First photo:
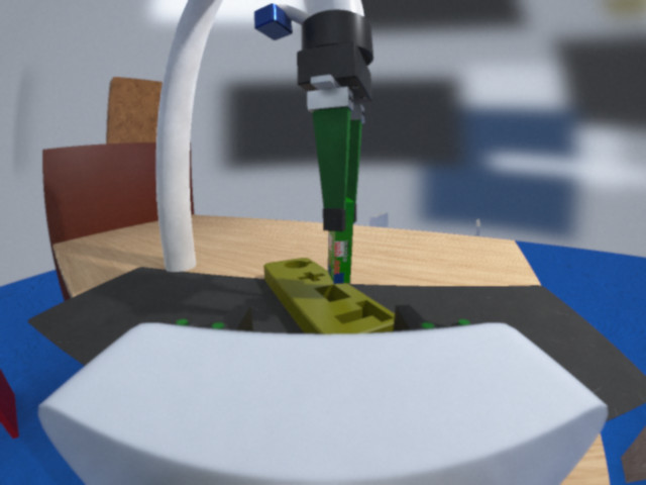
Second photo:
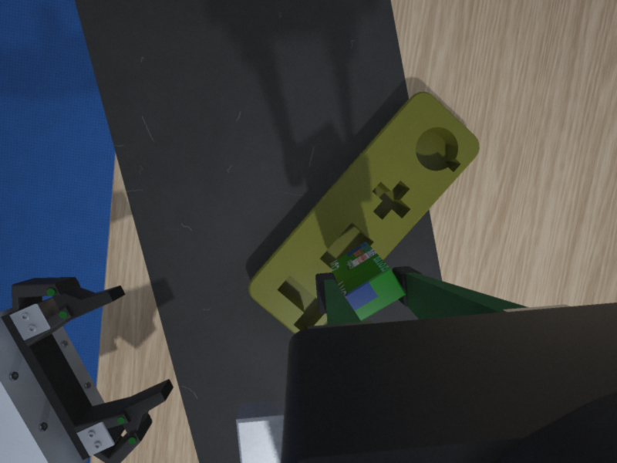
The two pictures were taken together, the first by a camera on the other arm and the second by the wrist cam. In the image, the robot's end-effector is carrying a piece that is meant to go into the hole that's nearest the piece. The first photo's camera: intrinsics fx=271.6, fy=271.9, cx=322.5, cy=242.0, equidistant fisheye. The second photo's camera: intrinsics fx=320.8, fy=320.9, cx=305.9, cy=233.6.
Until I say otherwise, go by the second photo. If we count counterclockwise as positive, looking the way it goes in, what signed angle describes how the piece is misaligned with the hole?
-16°
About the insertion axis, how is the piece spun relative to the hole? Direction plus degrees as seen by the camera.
CW 16°
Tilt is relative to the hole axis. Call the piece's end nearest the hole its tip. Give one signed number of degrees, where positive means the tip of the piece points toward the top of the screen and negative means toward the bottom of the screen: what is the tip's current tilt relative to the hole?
4
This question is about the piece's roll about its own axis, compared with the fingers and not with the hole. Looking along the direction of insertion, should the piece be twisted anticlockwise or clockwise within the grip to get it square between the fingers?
clockwise
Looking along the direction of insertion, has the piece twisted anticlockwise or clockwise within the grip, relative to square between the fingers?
anticlockwise
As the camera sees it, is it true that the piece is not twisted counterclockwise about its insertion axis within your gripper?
No
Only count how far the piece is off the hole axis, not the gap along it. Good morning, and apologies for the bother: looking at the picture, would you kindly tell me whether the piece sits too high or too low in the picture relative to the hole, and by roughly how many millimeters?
Too low, by 6.2 mm
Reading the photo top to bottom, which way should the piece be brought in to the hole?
Toward the top
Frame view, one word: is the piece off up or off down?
down
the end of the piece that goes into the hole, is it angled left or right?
right
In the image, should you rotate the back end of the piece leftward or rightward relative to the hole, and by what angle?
Rightward, 3°
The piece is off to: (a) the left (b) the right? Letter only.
b
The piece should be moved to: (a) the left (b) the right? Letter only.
a
